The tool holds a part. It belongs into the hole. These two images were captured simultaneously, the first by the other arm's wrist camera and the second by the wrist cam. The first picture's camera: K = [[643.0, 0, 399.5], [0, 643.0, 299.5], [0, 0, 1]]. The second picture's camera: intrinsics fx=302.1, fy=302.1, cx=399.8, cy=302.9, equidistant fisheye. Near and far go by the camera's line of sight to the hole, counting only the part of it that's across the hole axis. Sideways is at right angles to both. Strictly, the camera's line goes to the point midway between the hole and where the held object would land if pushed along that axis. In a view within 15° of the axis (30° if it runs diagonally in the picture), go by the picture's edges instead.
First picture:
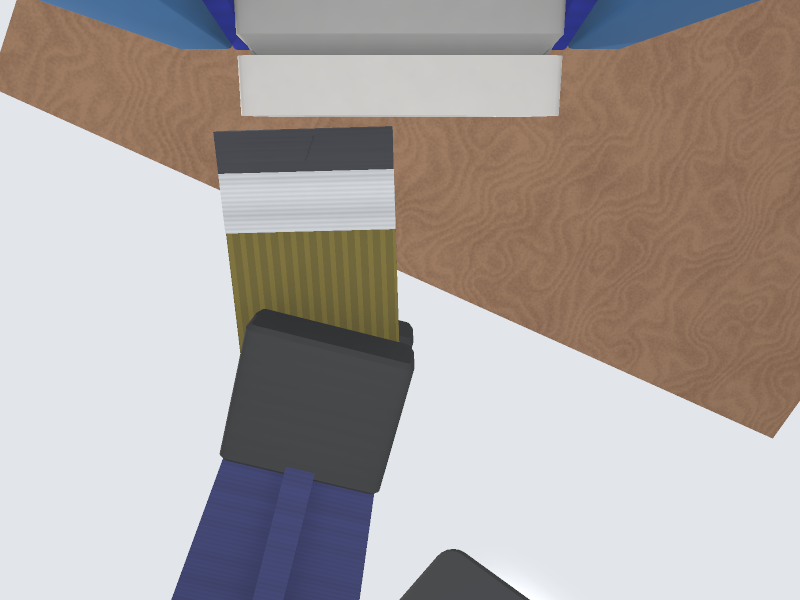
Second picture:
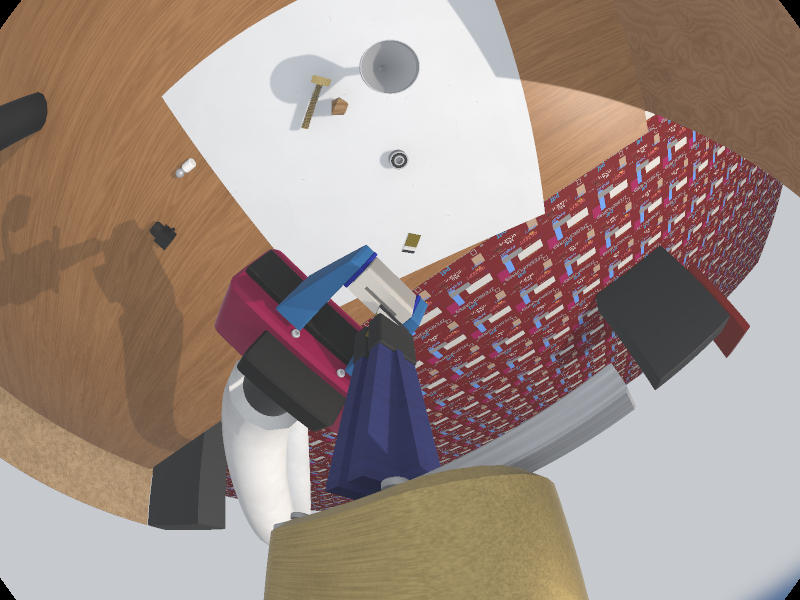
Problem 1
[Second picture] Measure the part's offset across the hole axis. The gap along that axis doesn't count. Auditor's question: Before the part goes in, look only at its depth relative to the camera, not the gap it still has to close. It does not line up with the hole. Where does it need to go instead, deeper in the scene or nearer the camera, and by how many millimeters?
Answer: Nearer the camera, 4.3 mm

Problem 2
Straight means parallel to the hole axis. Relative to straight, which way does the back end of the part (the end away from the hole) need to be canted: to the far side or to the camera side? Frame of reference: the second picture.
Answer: Far side

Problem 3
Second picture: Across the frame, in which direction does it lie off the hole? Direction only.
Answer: right
